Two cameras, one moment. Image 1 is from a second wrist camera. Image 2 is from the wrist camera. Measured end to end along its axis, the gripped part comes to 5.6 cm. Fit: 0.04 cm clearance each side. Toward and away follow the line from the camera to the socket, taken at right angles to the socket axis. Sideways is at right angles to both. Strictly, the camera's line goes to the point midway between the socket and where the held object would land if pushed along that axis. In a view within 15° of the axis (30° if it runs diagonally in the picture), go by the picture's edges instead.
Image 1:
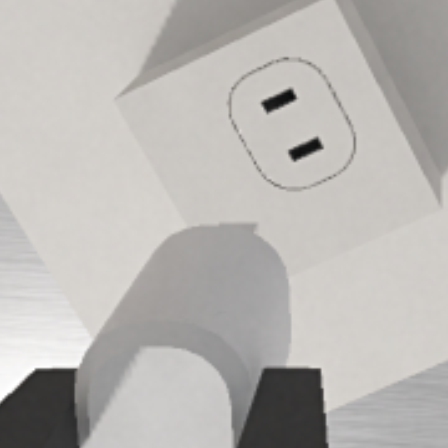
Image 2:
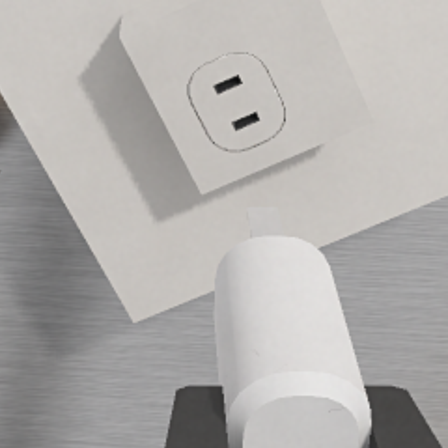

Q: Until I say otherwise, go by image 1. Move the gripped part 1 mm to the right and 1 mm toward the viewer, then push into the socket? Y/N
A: No. That move goes the wrong way. Tilt the gripped part's rear end 2° away from the viewer, pivoting on its tip. Roll it 26° anticlockwise, as seen from its rear end. Move the gripped part 1 mm to the left and 1 mm toward the viewer. Then slide it straight in.
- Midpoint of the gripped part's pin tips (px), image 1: [241, 262]
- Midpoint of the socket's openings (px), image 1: [292, 125]
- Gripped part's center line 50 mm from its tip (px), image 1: [172, 411]
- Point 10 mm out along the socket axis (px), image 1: [286, 138]
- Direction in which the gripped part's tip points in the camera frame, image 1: [0.00, -0.25, 0.97]
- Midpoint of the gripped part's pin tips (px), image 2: [261, 236]
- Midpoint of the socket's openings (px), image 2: [236, 103]
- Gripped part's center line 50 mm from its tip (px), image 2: [294, 426]
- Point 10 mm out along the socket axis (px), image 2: [239, 117]
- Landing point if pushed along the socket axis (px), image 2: [234, 98]
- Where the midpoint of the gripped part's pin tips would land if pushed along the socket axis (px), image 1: [296, 131]
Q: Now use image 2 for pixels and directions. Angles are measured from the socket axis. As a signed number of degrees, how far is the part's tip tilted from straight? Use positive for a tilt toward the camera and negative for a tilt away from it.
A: +2°
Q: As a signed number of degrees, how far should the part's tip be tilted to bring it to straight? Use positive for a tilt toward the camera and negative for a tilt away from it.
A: -2°
